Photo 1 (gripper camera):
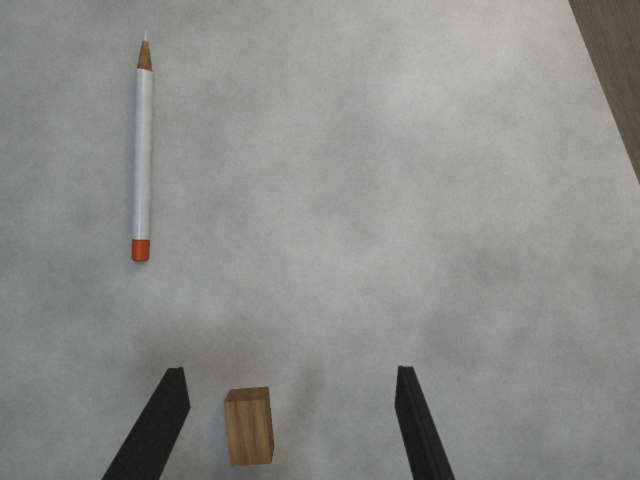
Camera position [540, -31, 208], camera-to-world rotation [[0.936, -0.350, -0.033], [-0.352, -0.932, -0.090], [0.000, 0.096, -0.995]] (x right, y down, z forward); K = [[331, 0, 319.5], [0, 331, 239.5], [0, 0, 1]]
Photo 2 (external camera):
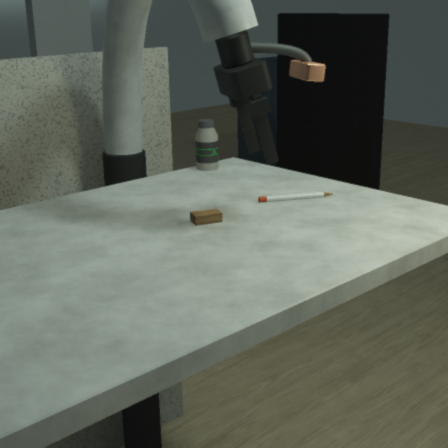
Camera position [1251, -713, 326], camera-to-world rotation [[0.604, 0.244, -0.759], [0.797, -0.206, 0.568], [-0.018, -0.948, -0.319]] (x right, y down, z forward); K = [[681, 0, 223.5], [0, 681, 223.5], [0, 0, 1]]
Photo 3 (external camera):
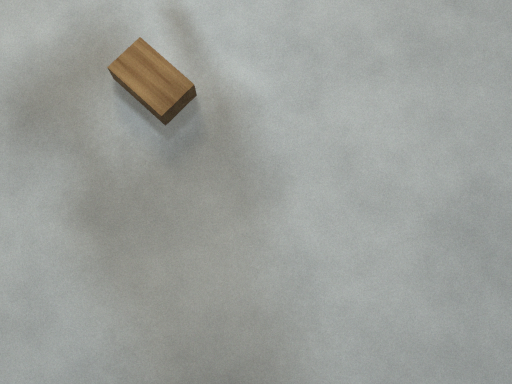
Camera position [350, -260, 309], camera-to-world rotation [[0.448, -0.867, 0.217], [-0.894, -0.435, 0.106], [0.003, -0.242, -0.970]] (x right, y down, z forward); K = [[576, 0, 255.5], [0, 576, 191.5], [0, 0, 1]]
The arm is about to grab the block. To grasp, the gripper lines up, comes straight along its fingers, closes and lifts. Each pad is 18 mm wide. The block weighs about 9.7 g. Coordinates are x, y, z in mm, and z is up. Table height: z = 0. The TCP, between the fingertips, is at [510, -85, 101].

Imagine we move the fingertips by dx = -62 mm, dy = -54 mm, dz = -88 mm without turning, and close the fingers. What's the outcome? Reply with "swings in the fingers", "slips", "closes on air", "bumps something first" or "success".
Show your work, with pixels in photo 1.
Open fingertips: [185, 422] and [299, 421]
Their height above the table: 13 mm
Way in: clear.
The fingers overlap it by 4 mm from their tips.
Width at the pads: 25 mm
Once gripped, the pads press on it about 5° from head-on.
Weight: about 9.7 g
Center of mass: [250, 425]
The pads can hold that.
Answer: success

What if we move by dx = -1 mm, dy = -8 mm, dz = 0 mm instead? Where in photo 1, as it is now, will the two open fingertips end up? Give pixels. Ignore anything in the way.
[193, 408] and [401, 406]

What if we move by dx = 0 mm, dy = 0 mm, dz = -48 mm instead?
[226, 334] and [373, 333]
